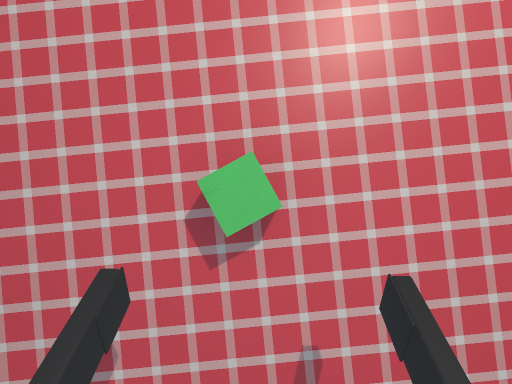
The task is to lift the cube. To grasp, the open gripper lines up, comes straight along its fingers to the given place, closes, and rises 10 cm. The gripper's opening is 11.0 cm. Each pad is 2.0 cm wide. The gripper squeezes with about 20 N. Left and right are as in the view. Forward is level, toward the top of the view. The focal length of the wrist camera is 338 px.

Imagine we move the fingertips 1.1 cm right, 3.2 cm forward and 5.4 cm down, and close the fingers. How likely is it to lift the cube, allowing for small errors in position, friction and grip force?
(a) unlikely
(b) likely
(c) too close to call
c

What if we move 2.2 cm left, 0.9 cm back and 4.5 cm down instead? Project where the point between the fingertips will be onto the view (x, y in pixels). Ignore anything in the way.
(215, 283)

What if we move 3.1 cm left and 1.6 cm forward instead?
(183, 249)

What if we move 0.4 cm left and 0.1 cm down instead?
(245, 287)
